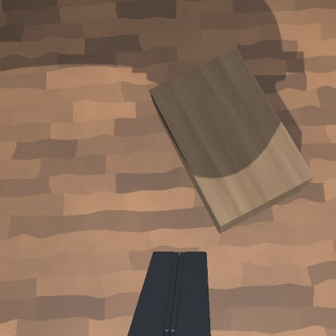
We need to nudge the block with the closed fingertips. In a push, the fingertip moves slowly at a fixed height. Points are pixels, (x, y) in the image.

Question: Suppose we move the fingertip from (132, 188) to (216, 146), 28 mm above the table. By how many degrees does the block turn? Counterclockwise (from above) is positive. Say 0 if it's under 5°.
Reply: 0
